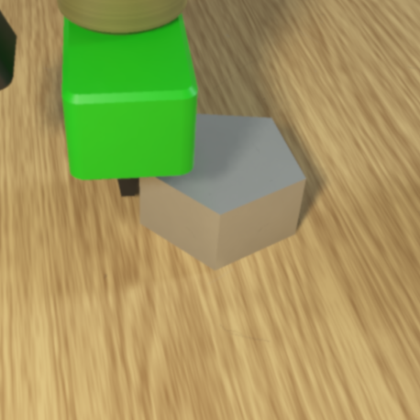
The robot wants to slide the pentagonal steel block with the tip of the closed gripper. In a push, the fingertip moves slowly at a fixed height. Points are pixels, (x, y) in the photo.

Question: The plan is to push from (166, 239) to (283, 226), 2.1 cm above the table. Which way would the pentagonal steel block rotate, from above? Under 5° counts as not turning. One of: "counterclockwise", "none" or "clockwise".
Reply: counterclockwise

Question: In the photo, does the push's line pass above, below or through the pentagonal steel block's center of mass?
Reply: Below it

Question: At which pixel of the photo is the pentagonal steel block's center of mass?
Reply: (220, 184)

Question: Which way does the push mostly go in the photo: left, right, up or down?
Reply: right
